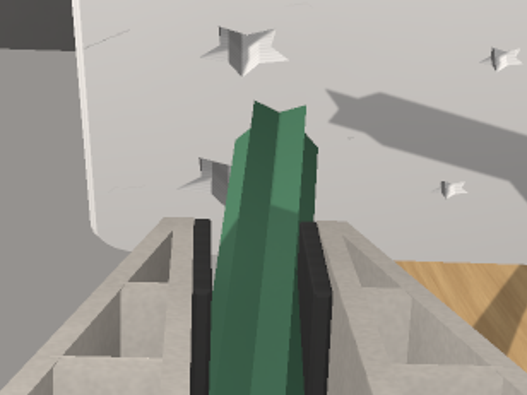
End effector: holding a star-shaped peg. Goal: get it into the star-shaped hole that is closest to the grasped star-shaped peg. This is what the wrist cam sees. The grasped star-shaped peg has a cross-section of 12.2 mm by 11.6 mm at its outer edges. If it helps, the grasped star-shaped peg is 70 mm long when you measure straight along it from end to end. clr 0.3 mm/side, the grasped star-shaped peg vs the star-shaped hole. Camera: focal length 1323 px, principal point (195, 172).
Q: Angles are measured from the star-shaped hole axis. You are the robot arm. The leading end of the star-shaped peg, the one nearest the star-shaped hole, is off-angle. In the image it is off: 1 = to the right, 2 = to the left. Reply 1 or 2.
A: 1
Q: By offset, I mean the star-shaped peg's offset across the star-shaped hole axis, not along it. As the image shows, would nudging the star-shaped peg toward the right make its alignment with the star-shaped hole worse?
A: Yes
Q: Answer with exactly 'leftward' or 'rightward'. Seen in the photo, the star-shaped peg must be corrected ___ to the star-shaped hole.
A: leftward
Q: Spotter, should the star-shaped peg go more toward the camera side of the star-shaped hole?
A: Yes
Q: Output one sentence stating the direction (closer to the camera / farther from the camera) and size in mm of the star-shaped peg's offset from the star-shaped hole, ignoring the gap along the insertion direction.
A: The star-shaped peg is 5.9 mm farther from the camera.
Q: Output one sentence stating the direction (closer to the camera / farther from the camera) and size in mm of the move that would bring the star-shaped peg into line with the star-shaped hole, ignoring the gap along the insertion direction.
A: Move it 5.9 mm closer to the camera.
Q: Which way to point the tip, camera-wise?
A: Toward the camera.
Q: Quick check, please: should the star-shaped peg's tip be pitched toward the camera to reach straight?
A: Yes
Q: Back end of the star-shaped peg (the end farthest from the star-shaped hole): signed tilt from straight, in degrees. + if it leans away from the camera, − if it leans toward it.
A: -25°
